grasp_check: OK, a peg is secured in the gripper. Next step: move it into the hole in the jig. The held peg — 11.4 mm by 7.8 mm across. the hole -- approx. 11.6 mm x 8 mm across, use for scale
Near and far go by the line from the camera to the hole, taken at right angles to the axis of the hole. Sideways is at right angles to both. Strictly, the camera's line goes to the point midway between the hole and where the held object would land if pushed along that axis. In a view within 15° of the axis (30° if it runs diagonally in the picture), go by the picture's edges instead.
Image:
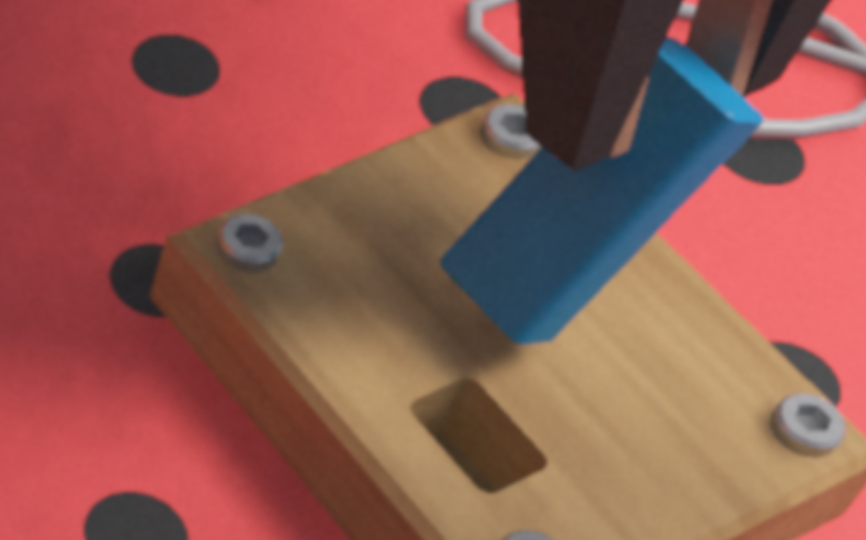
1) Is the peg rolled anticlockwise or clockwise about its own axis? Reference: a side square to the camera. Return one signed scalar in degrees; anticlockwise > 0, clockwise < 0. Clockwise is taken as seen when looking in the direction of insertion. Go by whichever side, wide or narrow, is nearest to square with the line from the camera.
-17.3

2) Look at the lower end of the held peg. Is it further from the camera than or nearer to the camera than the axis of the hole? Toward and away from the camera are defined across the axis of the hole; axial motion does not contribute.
Further

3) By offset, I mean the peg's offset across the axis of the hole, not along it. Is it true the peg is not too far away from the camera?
No

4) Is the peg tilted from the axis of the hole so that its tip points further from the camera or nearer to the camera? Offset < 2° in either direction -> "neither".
Nearer

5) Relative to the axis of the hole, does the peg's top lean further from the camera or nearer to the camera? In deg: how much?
26.5° further

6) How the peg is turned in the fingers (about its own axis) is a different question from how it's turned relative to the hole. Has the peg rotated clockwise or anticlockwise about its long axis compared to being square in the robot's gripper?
Anticlockwise

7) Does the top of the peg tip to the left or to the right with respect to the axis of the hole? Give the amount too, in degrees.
16.1° right

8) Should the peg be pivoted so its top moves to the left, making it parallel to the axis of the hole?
Yes

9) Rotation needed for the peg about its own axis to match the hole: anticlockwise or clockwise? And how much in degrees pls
4.7° clockwise

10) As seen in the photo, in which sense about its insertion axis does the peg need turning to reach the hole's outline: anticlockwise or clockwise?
clockwise
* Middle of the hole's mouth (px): (478, 434)
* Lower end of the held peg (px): (493, 302)
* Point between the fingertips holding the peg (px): (651, 116)
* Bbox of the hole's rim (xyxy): [403, 373, 554, 498]
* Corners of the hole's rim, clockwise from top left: (403, 405), (471, 373), (554, 464), (485, 498)
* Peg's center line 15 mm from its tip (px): (603, 184)
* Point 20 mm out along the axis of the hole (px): (547, 297)
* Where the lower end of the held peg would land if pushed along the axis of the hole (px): (479, 330)
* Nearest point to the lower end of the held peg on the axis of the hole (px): (492, 407)
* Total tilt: 30.7°
